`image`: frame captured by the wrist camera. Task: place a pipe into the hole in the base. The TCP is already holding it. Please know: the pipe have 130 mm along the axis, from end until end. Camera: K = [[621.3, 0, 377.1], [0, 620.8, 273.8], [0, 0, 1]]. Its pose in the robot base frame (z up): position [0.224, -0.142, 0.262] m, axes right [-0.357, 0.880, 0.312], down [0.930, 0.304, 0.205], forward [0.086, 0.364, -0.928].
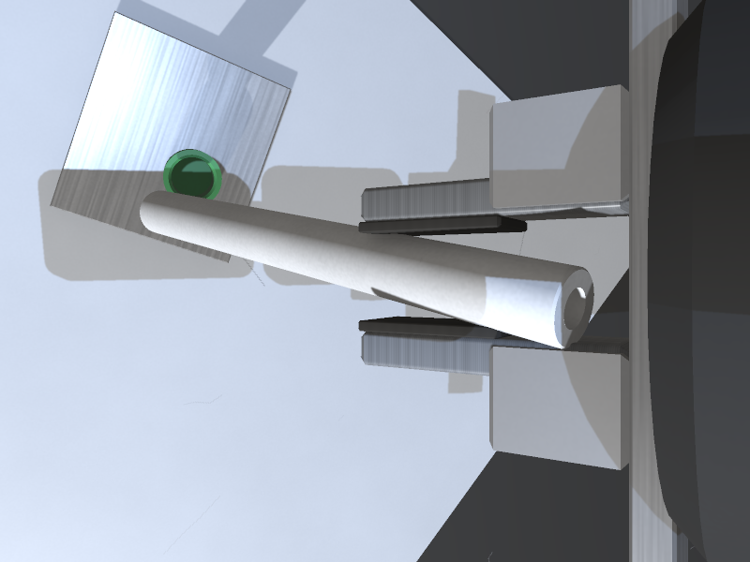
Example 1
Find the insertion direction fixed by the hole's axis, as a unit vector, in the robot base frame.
[0.00, 0.00, -1.00]
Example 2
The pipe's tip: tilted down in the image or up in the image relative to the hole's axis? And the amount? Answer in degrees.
1° up
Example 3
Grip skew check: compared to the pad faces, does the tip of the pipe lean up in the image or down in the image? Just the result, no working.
Up
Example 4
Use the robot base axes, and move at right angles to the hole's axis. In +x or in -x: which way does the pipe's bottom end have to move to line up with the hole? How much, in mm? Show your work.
Move right ≈ 9.9 mm, along [-0.38, 0.93, 0.00]
Move down in the image ≈ -8.9 mm, along [0.93, 0.38, 0.00]
x: 9.9 × -0.38 + -8.9 × 0.93 = -12.0 mm
So: 12.0 mm -x
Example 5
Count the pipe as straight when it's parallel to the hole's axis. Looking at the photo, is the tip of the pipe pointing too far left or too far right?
It's pointing too far left.
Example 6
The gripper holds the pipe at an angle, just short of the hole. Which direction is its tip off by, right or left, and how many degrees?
Left, 27 degrees
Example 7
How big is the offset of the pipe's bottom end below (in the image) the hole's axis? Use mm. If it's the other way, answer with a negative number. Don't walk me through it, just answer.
8.9
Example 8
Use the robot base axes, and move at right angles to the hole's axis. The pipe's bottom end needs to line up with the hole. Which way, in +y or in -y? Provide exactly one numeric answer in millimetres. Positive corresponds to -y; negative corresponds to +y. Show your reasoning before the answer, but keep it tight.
Move right ≈ 9.9 mm, along [-0.38, 0.93, 0.00]
Move down in the image ≈ -8.9 mm, along [0.93, 0.38, 0.00]
y: 9.9 × 0.93 + -8.9 × 0.38 = 5.8 mm
So: -5.8
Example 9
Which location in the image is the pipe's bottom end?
(160, 211)
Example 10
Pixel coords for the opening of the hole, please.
(192, 178)
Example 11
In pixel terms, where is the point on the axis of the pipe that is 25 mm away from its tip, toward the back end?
(204, 222)
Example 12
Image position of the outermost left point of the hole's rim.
(171, 178)
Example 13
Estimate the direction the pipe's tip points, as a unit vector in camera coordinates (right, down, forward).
[-0.70, -0.18, 0.69]
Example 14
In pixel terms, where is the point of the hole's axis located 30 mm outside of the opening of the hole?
(197, 185)
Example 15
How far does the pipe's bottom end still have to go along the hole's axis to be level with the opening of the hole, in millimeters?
Hard to tell from nearly end-on: roughly 0 to 20 mm. A look from the side would settle it.
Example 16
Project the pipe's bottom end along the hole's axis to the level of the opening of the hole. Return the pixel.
(160, 208)
